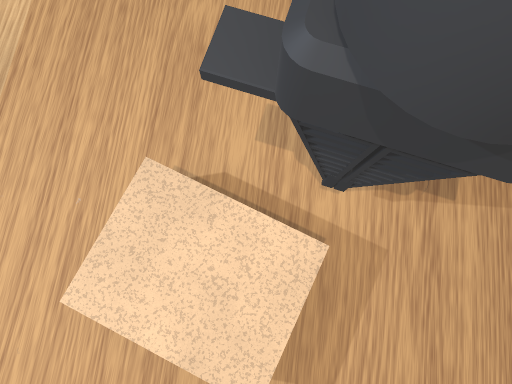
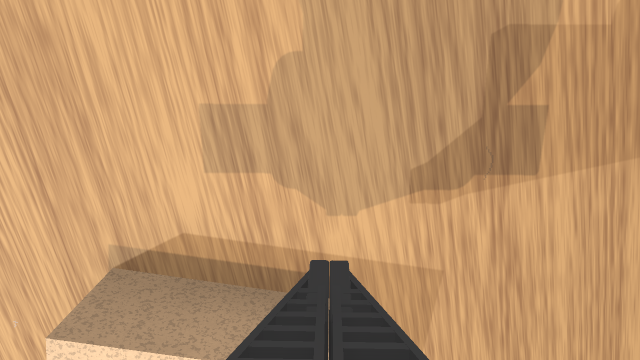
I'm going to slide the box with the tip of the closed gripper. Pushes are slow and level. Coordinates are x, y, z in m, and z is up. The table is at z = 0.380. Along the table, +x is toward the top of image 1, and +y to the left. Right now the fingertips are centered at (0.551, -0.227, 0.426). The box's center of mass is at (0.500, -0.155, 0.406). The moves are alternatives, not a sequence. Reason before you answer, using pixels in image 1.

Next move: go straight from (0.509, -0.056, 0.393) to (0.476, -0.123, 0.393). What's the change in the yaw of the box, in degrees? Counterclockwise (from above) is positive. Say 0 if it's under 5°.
Center of mass: (204, 273)
Path: (43, 258) to (150, 315)
Looking along the push, its line passes 0.036 m right of the center of mass.
Pushing on the right turns it counterclockwise.
Answer: 27

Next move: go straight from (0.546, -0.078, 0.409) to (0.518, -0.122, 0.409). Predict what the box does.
Center of mass: (204, 273)
Path: (73, 192) to (146, 239)
Looking along the push, its line passes 0.002 m right of the center of mass.
That leaves almost no lever to turn it.
Answer: It slides along with almost no turn.

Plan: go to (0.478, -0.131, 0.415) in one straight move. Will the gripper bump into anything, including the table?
Path of the gripper's tip: (335, 176) to (153, 316)
Height above the table: 0.046 m to 0.035 m
After 0.031 m, a finger hits the box at (272, 218).
Answer: Yes

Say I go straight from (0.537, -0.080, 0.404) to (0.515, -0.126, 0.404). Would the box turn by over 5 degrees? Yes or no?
Center of mass: (204, 273)
Path: (78, 208) to (155, 247)
The line of the push goes through the center of mass.
That leaves almost no lever to turn it.
Answer: No
